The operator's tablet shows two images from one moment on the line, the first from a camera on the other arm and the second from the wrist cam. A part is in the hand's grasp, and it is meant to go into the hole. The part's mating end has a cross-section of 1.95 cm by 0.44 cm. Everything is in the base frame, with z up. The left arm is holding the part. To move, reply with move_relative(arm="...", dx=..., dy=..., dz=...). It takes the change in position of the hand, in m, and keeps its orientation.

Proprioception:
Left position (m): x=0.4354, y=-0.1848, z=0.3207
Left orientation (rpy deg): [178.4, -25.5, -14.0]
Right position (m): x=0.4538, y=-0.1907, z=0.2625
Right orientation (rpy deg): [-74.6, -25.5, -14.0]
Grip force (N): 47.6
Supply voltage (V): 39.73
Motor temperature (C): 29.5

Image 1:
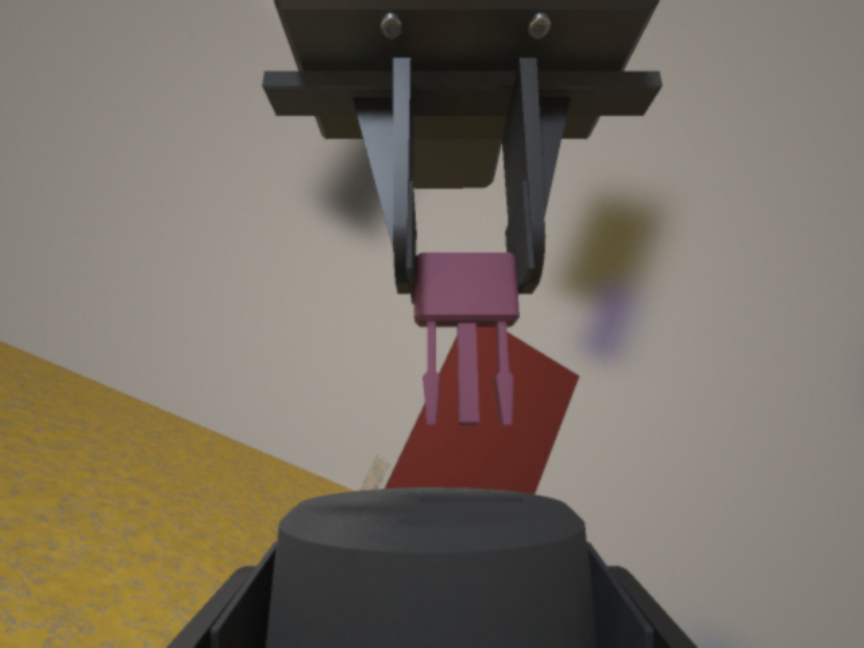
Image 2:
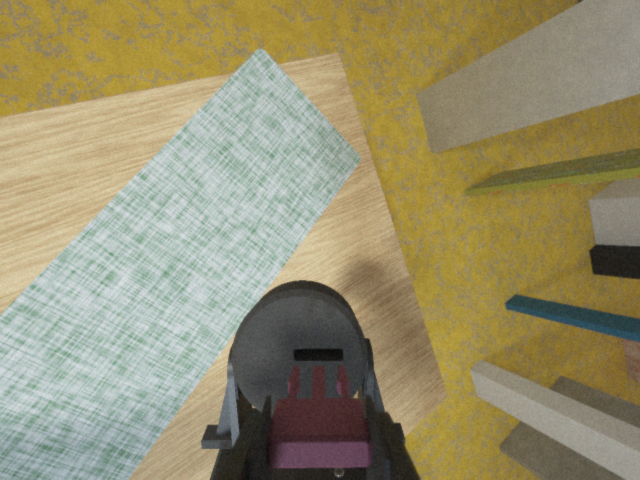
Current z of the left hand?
0.3207
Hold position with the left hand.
move_relative(arm="left", dx=0.0000, dy=0.0000, dz=0.0000)
